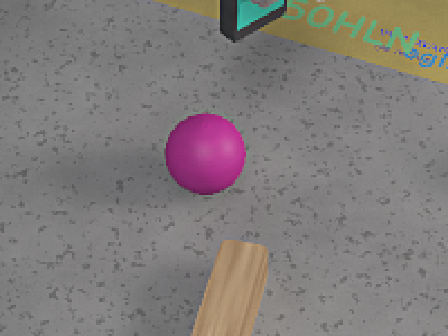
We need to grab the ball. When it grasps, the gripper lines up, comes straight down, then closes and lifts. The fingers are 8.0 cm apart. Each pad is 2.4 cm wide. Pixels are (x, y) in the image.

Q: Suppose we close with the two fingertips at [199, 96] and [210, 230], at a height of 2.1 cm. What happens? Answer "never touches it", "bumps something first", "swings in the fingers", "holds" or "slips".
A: holds
